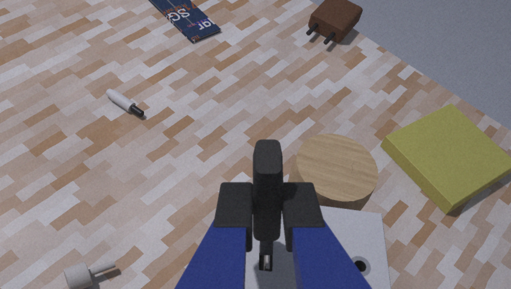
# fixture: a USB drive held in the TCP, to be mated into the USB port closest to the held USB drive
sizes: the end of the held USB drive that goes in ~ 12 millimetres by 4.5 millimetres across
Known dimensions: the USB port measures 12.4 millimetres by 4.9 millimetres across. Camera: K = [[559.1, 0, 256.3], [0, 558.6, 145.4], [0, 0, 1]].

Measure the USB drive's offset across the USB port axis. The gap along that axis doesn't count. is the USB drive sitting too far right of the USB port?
no

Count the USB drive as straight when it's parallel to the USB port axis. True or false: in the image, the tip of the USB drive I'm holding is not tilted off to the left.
True

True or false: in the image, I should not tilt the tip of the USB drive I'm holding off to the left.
False

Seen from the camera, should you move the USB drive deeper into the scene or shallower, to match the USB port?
Shallower

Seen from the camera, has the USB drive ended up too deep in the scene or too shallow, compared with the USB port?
Too deep
